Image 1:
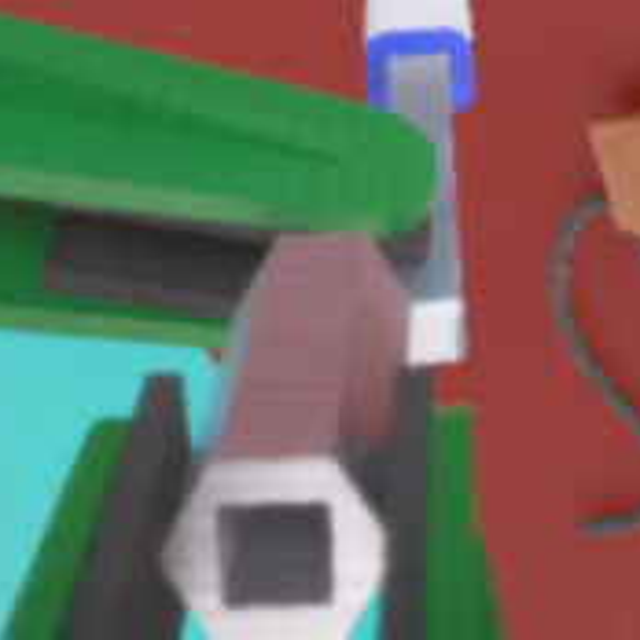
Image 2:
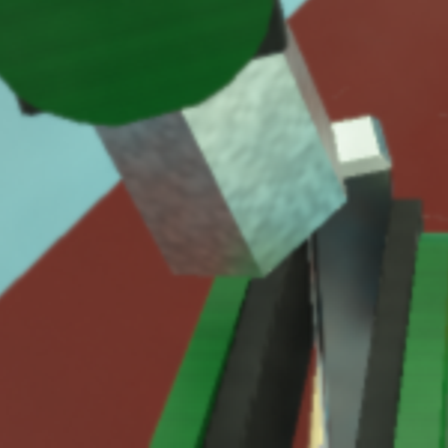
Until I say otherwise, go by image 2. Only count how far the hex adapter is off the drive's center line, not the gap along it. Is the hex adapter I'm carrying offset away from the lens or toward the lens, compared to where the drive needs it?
It's offset toward the lens.
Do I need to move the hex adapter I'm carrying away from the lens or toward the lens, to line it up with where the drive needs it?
I need to move it away from the lens.
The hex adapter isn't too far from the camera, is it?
No, it isn't.
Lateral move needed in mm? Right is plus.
6.3 mm
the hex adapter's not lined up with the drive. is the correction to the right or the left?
to the right
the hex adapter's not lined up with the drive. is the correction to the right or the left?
to the right
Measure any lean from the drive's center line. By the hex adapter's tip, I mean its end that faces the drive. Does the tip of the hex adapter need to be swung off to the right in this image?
No.
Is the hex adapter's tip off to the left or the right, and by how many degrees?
The right, 16°
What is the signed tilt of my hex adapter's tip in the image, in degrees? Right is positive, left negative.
16°
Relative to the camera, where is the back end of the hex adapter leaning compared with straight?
Toward the camera
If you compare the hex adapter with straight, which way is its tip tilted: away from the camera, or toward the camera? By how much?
Away from the camera, 3 degrees
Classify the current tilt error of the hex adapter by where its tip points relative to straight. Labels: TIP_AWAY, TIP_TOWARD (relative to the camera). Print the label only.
TIP_AWAY
